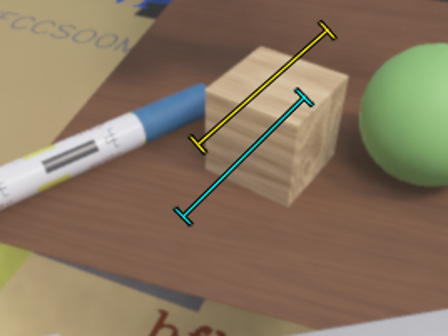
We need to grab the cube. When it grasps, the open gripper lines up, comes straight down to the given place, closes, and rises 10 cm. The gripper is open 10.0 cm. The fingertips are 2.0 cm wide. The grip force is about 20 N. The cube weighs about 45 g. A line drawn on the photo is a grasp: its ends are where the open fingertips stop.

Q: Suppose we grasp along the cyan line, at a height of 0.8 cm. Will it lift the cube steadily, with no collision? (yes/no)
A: yes
